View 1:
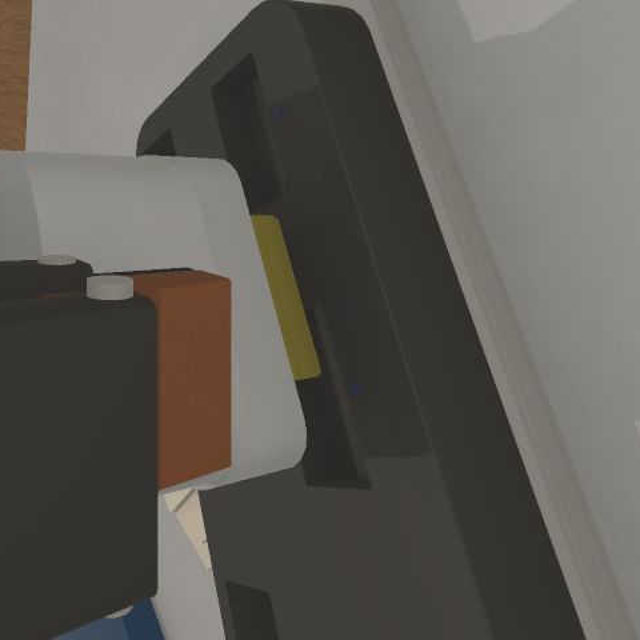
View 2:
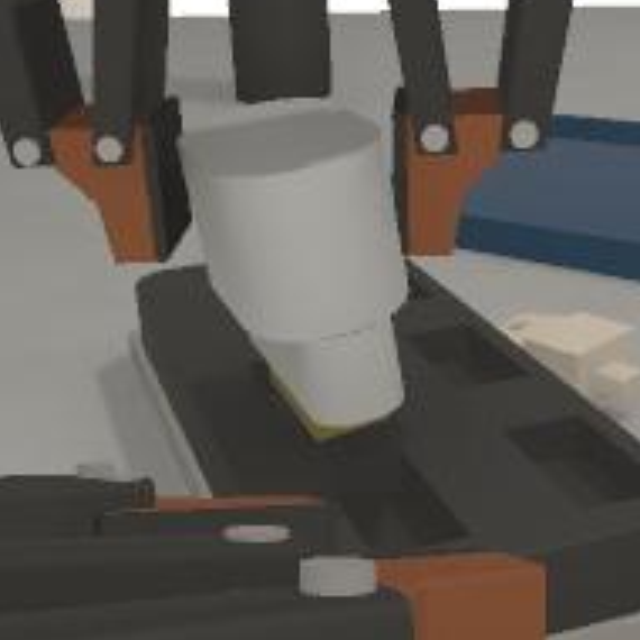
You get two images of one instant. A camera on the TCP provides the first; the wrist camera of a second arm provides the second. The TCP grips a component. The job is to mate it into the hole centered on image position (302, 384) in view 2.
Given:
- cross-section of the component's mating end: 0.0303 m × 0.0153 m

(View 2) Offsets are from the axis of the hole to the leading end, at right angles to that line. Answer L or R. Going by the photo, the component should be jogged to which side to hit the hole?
L
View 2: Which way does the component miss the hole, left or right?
right
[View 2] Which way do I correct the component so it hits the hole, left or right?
left
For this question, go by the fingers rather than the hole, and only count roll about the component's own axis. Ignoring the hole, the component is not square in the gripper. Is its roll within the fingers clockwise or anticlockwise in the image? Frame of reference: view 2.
Anticlockwise
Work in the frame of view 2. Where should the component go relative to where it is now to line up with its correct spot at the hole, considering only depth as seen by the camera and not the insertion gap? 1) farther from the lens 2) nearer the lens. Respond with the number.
1
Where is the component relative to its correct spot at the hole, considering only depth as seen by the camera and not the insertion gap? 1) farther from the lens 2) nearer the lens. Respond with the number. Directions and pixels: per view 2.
2
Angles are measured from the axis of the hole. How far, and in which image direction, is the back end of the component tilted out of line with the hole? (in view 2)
7.6° to the left
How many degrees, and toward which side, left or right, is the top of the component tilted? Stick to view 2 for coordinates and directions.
7.6 degrees, left
